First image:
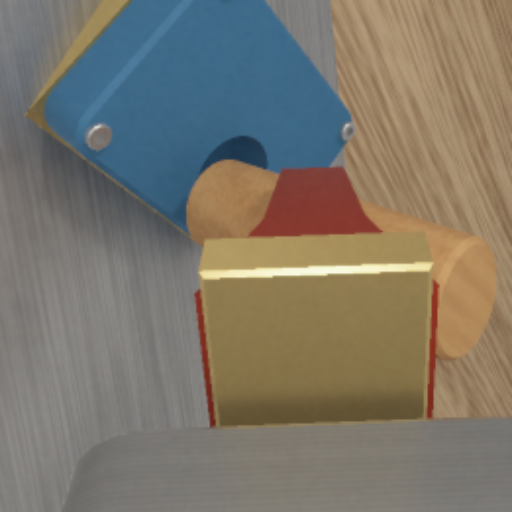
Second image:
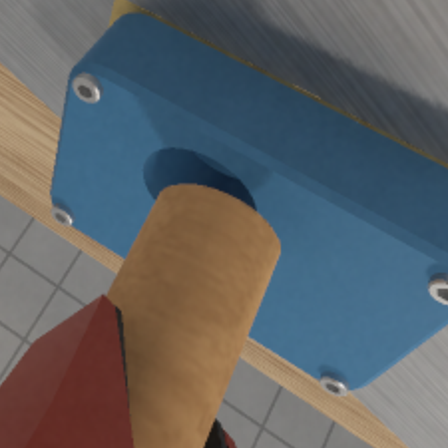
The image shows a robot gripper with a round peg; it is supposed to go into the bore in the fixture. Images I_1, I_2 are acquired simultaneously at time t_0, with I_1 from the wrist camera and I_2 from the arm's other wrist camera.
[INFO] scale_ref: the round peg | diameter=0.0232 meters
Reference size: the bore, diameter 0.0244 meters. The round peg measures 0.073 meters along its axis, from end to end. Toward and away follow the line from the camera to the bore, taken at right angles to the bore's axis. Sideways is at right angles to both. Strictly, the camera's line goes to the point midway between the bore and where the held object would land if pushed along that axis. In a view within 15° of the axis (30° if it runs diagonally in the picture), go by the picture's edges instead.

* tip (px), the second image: [219, 220]
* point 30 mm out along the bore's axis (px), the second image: [122, 318]
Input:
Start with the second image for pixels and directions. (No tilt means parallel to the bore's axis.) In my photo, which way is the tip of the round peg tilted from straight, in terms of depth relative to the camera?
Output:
Toward the camera
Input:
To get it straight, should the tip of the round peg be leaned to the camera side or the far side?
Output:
Lean it 9° to the far side.
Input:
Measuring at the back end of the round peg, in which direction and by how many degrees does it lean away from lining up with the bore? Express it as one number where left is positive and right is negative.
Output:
-4°
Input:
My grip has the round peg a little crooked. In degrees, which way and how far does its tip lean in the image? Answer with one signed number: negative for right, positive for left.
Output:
4°
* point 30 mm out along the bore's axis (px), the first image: [305, 225]
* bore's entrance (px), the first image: [233, 177]
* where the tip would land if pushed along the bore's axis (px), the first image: [202, 190]
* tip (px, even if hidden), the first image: [220, 203]
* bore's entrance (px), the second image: [197, 194]
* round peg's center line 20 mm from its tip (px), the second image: [173, 320]
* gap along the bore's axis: 7.9 mm
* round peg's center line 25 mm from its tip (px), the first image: [287, 229]
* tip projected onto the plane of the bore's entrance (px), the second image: [236, 189]
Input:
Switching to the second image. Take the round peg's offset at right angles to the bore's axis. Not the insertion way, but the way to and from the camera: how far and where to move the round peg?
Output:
8.1 mm farther from the camera
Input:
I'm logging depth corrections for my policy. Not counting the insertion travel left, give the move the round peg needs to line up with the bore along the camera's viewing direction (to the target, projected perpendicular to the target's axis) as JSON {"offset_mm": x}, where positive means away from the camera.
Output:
{"offset_mm": 8.1}
